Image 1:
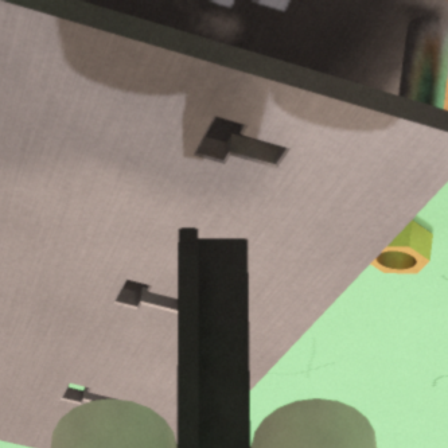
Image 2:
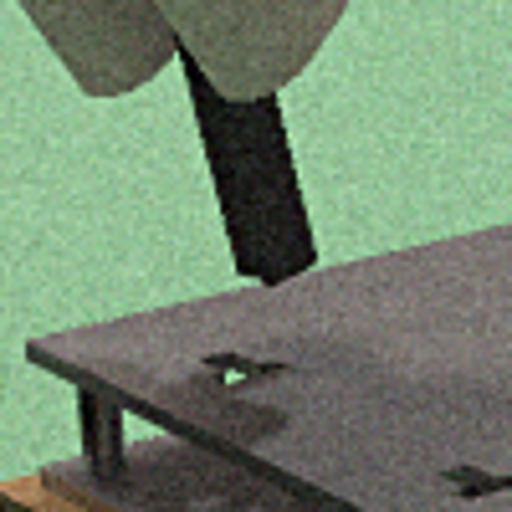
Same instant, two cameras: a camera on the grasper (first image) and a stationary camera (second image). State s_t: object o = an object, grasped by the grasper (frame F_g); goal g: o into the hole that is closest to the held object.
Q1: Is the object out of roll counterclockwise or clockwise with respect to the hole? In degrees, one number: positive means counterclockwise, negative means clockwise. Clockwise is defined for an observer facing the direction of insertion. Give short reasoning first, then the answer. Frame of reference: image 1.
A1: Across its tip, its midline runs from x=183, y=243 to x=243, y=243
Matched to the hole, that would run from x=184, y=239 to x=242, y=247
So it's rolled about 16° counterclockwise
So: 16
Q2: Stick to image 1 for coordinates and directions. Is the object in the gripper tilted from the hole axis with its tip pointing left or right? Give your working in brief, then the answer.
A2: Tip at x=213, y=243
20 mm back along its center line: x=214, y=408
If it were straight, that would be at x=185, y=412
The difference has a component of 27.6 px right
At about 9.44 px/mm, that's 27.6 / 9.44 = 2.9 mm
Its back end leans asin(2.9 / 20) = 8° that way, so its tip points left
So: Left
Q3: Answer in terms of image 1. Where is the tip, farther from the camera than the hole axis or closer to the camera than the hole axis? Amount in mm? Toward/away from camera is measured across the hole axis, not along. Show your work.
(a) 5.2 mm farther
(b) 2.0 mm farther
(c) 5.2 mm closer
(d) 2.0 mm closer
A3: Image 1: tip at x=213, y=243, hole at x=243, y=147
Image 2: tip at x=272, y=275, hole at x=236, y=364
Let g be the gap along the axis, d the offset away from image 1's camera, and s the offset to the right in image 1
s ≈ -1.6 mm
In image 1 it looks 10.6 mm out along the axis: 0.87 g + 0.49 d = 10.6
In image 2 it looks 4.9 mm across the axis (right is positive): 0.74 d - 0.67 s = 4.9
Solving: g = 9.3 mm, d = 5.2 mm
So: a
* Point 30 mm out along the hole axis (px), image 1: x=202, y=405
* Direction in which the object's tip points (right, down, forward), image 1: [-0.01, -0.94, 0.34]
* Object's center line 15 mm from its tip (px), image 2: x=238, y=143
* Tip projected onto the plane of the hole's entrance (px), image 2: x=279, y=355
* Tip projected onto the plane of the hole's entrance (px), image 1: x=225, y=168
